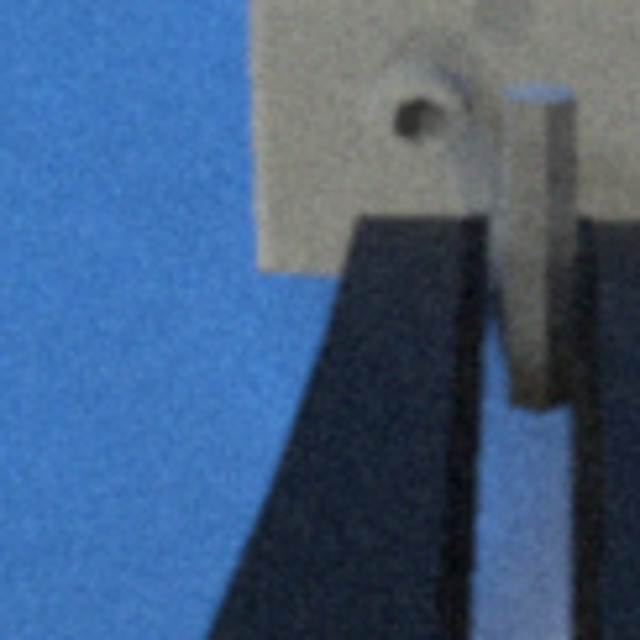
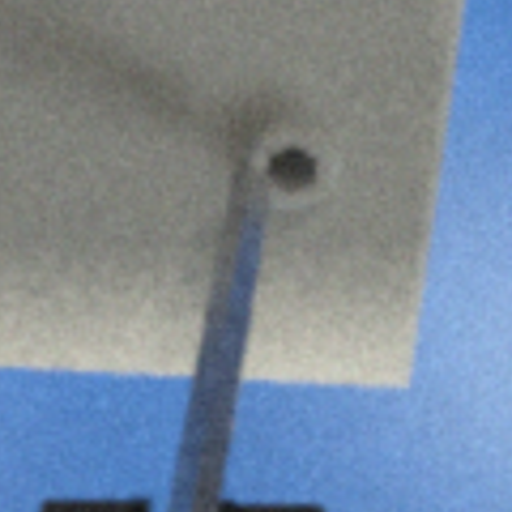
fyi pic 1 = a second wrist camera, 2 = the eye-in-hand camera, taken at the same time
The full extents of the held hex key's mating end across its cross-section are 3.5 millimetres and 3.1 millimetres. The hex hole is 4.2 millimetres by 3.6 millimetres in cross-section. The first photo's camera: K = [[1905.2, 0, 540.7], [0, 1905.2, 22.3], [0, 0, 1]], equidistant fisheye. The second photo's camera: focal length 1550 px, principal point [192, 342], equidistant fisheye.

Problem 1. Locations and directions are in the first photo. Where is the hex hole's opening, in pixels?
[419, 121]
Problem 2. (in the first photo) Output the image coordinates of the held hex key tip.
[462, 133]
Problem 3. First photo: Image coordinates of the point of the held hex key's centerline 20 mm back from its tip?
[496, 235]
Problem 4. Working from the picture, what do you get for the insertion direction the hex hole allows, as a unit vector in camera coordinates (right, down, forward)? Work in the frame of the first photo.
[0.01, -0.53, 0.85]
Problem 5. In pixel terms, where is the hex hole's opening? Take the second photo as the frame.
[291, 170]
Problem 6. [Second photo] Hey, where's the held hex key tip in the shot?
[253, 182]
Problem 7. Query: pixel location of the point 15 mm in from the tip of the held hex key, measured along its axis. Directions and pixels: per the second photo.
[225, 338]
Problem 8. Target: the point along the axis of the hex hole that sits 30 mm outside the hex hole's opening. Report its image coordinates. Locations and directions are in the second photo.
[315, 397]
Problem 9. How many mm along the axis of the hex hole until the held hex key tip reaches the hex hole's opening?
1.6 mm
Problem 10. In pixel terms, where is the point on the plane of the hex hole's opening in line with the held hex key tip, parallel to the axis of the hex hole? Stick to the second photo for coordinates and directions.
[252, 172]
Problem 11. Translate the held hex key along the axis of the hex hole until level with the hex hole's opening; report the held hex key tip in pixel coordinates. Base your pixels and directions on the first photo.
[463, 119]
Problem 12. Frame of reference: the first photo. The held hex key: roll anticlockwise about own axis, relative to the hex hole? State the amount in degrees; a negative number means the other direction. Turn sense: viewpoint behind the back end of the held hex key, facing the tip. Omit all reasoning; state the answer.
2
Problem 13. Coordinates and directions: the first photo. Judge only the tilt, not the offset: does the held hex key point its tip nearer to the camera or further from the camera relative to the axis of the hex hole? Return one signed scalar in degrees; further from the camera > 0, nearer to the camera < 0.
19
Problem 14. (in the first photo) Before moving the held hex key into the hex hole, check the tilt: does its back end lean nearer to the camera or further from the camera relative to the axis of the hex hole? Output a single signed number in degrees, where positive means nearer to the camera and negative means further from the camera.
19
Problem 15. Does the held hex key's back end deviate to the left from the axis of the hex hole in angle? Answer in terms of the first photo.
No
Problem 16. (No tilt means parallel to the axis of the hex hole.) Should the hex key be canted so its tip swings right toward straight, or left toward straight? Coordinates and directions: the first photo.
Right
